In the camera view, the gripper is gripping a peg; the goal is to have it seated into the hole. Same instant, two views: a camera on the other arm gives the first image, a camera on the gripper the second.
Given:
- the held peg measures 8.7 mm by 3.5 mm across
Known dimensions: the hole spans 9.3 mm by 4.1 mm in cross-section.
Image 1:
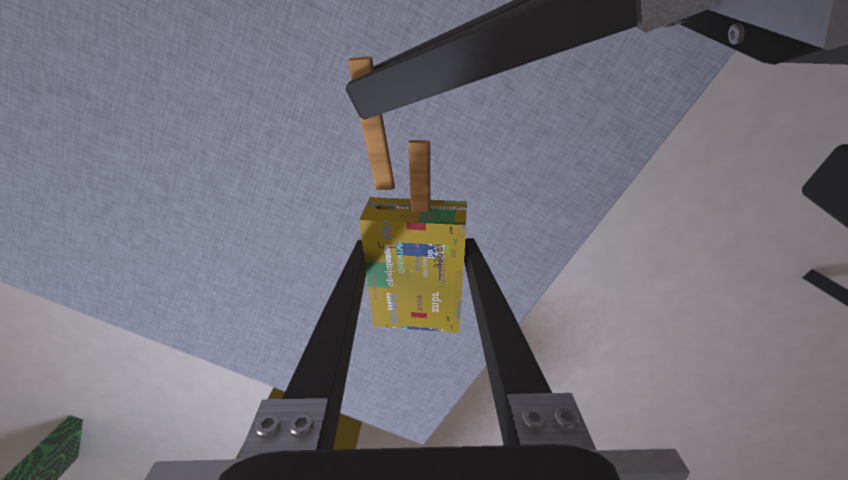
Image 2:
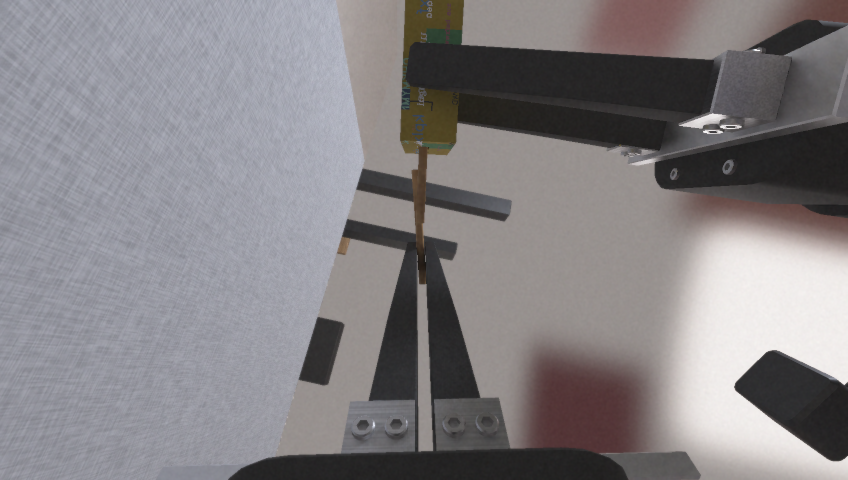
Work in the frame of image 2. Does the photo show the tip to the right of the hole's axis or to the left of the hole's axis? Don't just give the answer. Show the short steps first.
Tip at [415, 169], hole at [423, 151]
Gap along the axis ≈ 7.9 mm
Pushed straight in, it lands at [416, 151]
Its miss has a component of 6.8 px to the left
Scale that way ≈ 2.24 px/mm
Offset = 6.8 / 2.24 = 3.0 mm
=> left
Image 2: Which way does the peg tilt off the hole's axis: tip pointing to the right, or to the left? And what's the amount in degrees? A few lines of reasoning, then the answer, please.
Tip at [415, 169]
50 mm back along its center line: [422, 276]
If it were straight, that would be at [410, 278]
The difference has a component of 11.6 px to the right
At about 2.12 px/mm, that's 11.6 / 2.12 = 5.5 mm
Its tail end leans asin(5.5 / 50) = 6° that way, so its tip points to the left
=> left, 6 degrees
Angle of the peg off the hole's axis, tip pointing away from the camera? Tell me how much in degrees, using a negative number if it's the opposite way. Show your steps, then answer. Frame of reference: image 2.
Tip at [415, 169]
50 mm back along its center line: [422, 276]
If it were straight, that would be at [410, 278]
The difference has a component of 1.8 px further from the camera
At about 0.48 px/mm, that's 1.8 / 0.48 = 3.8 mm
Its tail end leans asin(3.8 / 50) = 4° that way, so its tip points nearer to the camera
=> -4
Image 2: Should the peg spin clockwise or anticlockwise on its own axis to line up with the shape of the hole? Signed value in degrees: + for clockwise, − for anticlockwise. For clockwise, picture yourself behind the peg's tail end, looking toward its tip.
0
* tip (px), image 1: [385, 187]
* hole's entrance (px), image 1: [386, 207]
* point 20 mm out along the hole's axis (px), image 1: [383, 164]
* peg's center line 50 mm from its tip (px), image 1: [361, 66]
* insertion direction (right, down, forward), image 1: [0.01, 0.82, 0.58]
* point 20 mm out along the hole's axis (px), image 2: [420, 197]
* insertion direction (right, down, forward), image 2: [0.05, -0.99, -0.13]
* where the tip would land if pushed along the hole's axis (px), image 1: [386, 203]
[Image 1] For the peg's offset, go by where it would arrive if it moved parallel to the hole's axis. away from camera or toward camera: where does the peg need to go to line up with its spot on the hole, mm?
toward camera, 3.1 mm
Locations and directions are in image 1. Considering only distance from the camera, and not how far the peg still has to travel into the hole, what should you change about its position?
Move it closer to the camera
